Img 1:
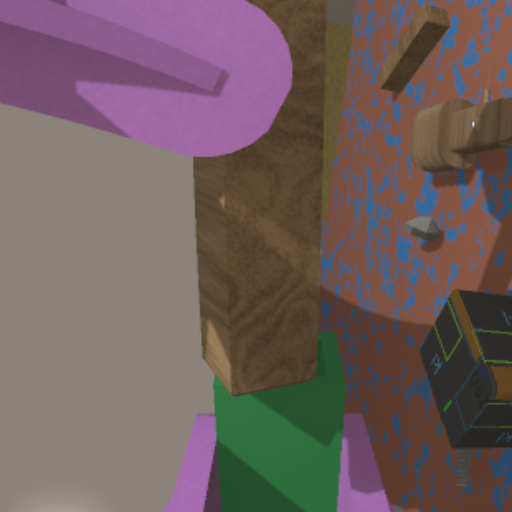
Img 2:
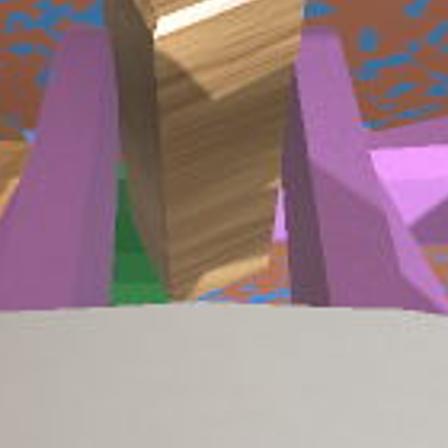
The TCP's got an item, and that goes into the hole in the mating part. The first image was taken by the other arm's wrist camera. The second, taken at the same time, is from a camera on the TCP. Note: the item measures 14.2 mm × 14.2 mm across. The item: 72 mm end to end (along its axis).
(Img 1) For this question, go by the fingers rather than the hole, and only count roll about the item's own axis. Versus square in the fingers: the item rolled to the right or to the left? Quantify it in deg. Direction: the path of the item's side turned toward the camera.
right, 24.0 deg
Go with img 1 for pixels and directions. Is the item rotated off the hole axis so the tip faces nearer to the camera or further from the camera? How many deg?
0.0 deg
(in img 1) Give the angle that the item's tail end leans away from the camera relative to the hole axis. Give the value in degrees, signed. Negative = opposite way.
0.0
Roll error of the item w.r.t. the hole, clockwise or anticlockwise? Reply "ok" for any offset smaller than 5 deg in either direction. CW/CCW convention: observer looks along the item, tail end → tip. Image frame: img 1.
anticlockwise
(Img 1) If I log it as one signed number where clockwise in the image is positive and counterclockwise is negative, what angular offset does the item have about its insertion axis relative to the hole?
-24.0°
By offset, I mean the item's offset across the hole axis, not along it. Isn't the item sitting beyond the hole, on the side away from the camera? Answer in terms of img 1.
No
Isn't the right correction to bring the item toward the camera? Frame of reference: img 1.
No
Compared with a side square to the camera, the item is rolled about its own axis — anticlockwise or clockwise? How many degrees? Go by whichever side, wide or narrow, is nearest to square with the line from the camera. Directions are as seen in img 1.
anticlockwise, 21.7 deg
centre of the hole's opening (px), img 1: (279, 355)
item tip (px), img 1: (257, 372)
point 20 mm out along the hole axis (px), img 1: (280, 250)
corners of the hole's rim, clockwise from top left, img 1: (238, 338), (321, 338), (326, 376), (232, 376)
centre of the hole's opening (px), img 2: (112, 230)
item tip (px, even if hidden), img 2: (199, 246)
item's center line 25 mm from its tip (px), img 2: (198, 170)
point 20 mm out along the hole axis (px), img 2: (101, 171)
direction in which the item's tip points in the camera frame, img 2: [0.00, 0.53, 0.85]
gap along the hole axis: 3 mm
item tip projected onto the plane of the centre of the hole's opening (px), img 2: (199, 253)
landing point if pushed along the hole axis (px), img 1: (257, 387)
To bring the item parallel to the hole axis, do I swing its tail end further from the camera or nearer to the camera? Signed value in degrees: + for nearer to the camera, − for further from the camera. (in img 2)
0.0
